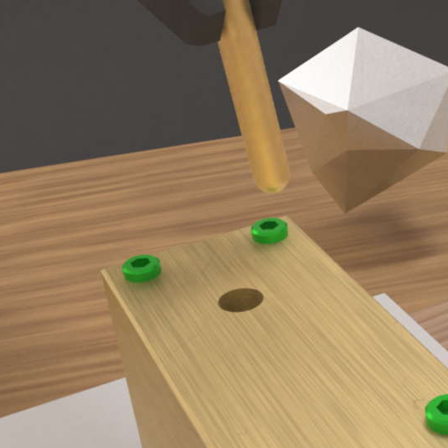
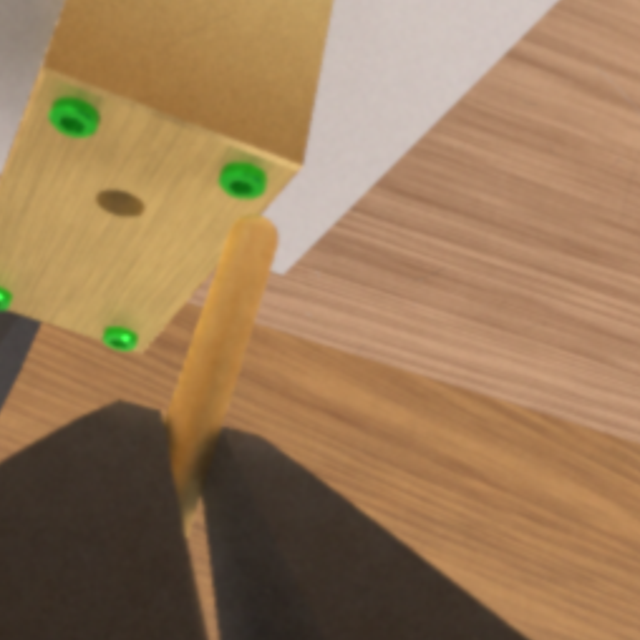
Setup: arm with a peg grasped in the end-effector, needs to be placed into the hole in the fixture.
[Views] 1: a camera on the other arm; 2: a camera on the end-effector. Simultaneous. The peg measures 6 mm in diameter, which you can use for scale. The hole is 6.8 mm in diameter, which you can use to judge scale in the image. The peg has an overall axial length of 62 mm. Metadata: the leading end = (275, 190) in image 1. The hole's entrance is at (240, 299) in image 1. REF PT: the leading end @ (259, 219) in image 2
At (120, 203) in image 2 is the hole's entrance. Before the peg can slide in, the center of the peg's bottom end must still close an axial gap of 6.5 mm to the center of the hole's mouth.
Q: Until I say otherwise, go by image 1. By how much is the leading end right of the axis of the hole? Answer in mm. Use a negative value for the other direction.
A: 7.6

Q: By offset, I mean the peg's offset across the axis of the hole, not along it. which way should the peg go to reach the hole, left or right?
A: left

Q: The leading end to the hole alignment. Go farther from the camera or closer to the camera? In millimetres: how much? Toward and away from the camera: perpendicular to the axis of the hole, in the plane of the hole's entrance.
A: 21.8 mm closer

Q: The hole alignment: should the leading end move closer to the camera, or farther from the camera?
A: closer

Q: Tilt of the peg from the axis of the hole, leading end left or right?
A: right

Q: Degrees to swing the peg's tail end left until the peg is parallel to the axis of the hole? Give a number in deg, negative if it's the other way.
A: -6

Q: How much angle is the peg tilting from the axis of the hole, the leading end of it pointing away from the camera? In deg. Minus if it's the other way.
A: 0
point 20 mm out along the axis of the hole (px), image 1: (221, 175)
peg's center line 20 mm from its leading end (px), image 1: (246, 73)
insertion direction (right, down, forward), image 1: [0.10, 0.84, 0.53]
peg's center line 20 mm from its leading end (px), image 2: (213, 363)
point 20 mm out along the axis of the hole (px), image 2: (82, 336)
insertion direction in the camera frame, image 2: [0.18, -0.84, 0.51]
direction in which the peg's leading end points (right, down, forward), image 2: [0.26, -0.79, 0.56]
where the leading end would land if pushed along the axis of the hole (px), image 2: (268, 175)
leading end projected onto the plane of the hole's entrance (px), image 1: (279, 226)

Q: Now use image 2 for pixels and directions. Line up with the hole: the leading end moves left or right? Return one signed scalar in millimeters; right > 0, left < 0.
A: -17.5

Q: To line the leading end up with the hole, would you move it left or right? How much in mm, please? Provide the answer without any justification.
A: 17.5 mm left

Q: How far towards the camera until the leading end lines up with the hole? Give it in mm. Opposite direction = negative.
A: -15.1
